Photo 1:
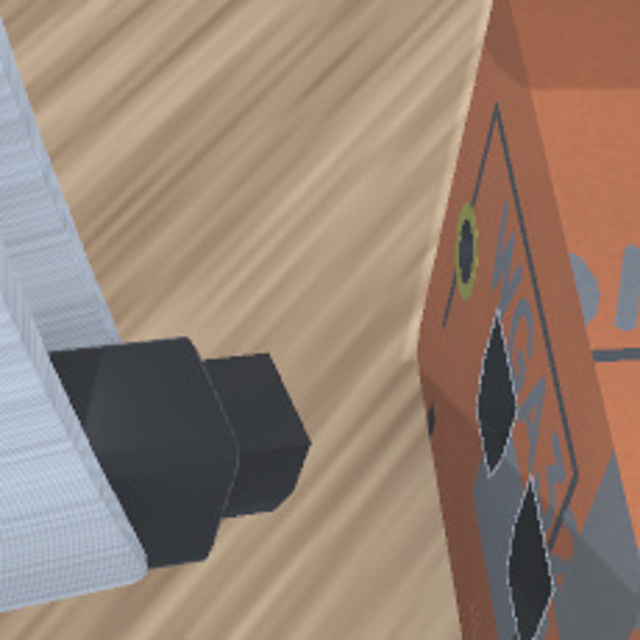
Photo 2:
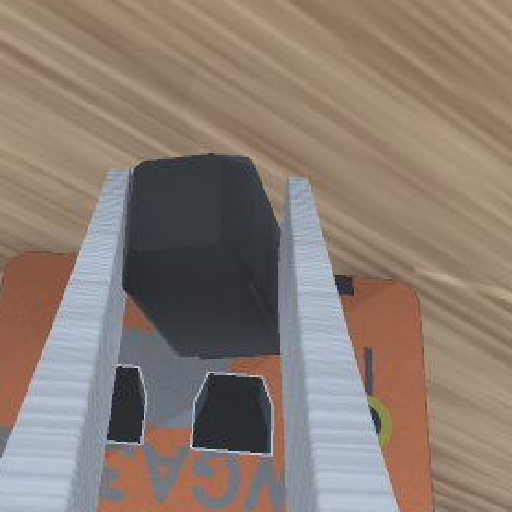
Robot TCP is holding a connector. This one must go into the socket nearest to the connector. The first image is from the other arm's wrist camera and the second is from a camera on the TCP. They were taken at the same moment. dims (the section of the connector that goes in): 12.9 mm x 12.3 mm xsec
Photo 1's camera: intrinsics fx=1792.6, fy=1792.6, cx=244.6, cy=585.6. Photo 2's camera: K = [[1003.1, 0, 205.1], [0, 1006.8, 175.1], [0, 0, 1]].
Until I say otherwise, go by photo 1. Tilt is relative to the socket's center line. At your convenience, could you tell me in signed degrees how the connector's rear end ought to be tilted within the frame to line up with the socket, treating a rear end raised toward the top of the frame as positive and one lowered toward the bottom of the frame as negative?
+6.2°

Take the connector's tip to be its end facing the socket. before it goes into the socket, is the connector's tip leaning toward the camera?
no

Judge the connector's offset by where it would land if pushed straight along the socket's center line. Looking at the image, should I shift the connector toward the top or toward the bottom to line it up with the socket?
Shift it toward the top of the image.

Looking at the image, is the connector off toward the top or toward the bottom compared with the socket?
It's off toward the bottom of the image.

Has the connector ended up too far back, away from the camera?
Yes

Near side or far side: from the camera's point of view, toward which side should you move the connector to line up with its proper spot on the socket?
Near side

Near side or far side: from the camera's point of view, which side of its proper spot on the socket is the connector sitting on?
Far side
